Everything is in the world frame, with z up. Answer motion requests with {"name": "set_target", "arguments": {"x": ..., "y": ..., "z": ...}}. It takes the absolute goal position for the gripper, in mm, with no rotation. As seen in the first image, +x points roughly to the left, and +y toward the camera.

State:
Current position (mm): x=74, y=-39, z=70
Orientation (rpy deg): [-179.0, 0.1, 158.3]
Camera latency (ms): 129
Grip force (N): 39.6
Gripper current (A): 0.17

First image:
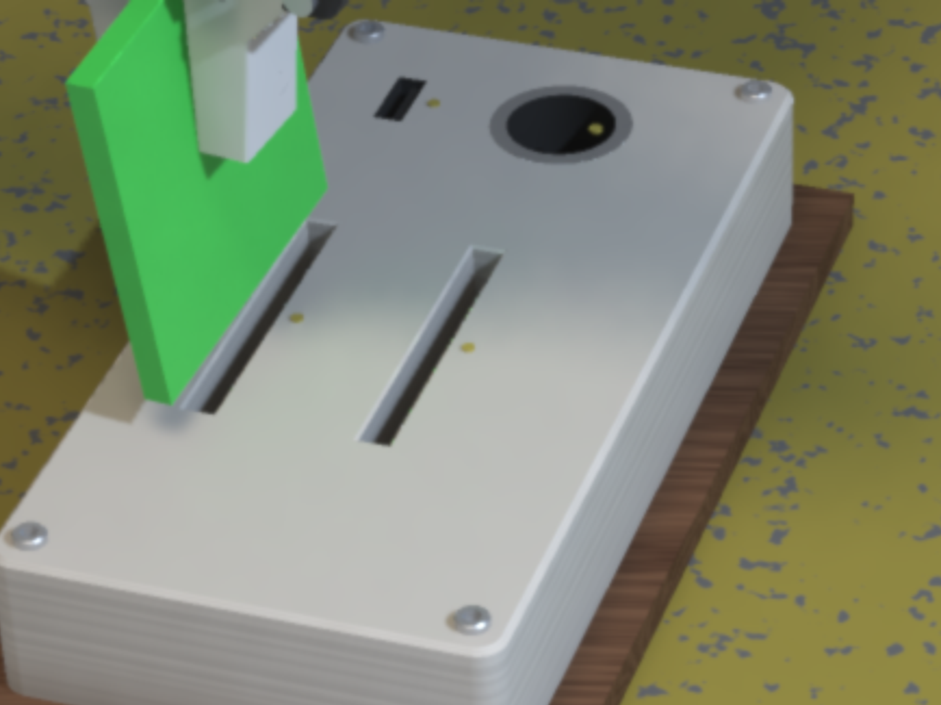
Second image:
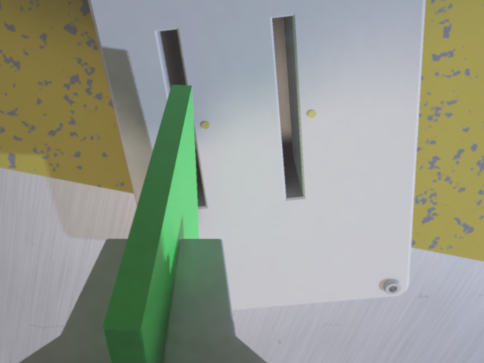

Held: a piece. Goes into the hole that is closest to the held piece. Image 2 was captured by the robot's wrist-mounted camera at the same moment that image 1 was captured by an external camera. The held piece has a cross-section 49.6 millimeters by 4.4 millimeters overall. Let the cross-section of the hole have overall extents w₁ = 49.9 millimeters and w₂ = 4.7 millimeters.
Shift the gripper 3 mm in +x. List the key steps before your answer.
Now at x=74, y=-39, z=70
Move by x=3, y=0, z=0
x: 74 + 3 = 77
y: -39 + 0 = -39
z: 70 + 0 = 70
Final answer: {"name": "set_target", "arguments": {"x": 77, "y": -39, "z": 70}}
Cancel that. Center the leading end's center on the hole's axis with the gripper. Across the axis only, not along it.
{"name": "set_target", "arguments": {"x": 72, "y": -47, "z": 70}}
